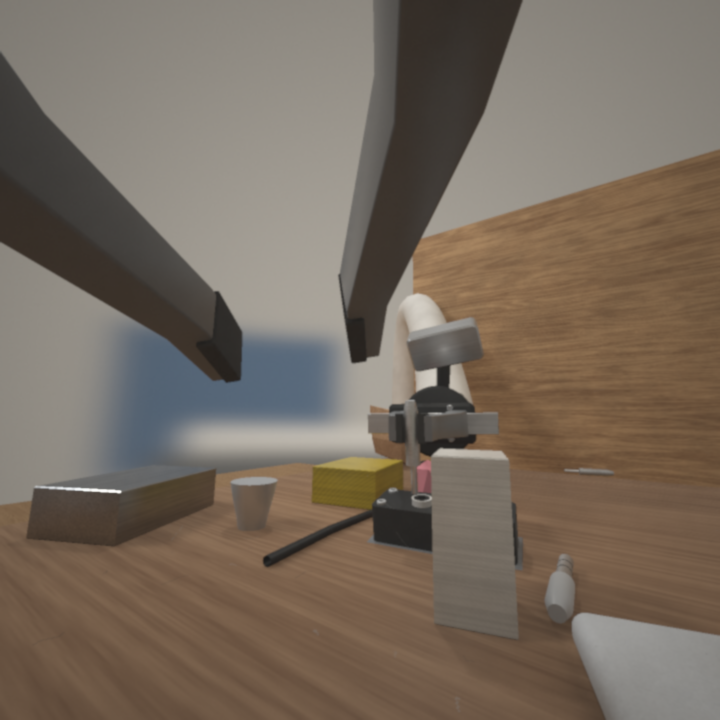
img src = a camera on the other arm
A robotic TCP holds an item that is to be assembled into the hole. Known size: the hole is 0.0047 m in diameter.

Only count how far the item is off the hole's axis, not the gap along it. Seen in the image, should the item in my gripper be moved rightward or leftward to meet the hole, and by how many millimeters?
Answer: Rightward, 3.9 mm
